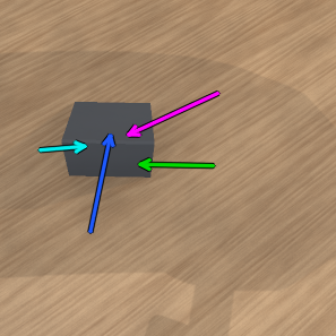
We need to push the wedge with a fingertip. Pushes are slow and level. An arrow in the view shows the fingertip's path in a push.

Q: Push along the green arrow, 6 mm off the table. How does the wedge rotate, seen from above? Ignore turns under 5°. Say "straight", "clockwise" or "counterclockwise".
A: clockwise
